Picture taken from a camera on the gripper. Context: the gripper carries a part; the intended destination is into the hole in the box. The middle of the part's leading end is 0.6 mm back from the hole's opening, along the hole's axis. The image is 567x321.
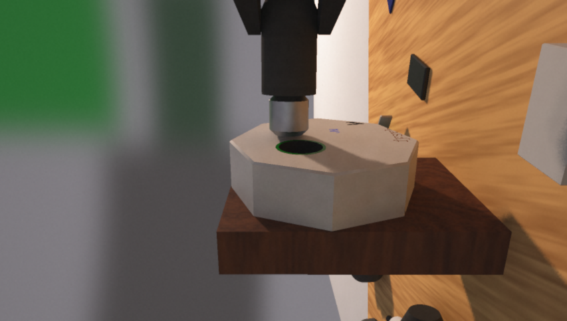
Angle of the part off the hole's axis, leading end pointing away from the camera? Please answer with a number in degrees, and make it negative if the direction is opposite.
-6

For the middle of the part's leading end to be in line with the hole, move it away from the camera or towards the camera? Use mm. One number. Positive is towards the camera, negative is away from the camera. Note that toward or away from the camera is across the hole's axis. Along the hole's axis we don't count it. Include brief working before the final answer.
Leading end at (288, 134), hole at (300, 146)
Gap along the axis ≈ 0.6 mm
Pushed straight in, it lands at (288, 136)
Its miss has a component of 10.7 px away from the camera
Scale that way ≈ 0.85 px/mm
Offset = 10.7 / 0.85 = 12.6 mm
Answer: 12.6
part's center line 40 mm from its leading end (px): (289, 13)
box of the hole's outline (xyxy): [278, 140, 323, 153]
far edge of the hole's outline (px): (300, 140)
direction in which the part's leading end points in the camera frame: [0.00, 0.97, 0.24]
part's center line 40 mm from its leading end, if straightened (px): (289, 12)
